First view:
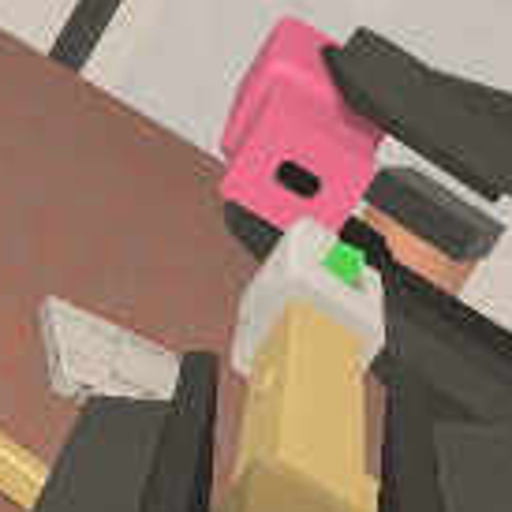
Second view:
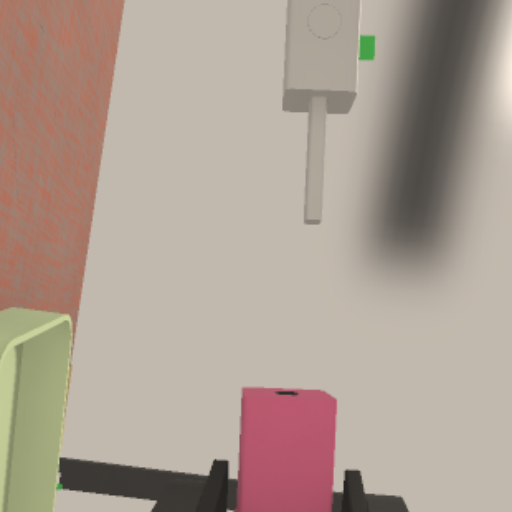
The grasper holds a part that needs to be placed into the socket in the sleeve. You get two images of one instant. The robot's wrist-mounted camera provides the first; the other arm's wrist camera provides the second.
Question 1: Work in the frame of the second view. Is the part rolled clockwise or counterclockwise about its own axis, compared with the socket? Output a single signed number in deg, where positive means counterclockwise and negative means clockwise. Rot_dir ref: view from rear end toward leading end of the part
-2

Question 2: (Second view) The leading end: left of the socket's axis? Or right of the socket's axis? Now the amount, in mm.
2.3 mm right

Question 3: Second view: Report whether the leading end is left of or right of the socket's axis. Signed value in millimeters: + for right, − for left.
2.3

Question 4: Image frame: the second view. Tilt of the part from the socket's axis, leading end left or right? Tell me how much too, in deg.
0°

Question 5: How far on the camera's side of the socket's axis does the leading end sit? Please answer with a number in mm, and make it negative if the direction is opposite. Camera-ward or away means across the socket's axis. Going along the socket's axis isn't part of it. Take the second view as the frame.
1.3

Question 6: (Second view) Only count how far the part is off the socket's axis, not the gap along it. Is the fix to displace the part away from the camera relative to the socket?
Yes
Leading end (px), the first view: (315, 233)
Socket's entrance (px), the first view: (297, 180)
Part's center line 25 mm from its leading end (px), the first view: (308, 330)
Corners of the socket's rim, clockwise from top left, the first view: (285, 159), (322, 181), (310, 200), (273, 178)
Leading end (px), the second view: (312, 222)
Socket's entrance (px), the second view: (286, 393)
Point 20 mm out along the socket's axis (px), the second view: (293, 240)
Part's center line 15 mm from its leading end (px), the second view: (317, 105)
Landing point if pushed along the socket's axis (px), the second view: (304, 394)
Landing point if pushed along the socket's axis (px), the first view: (320, 170)
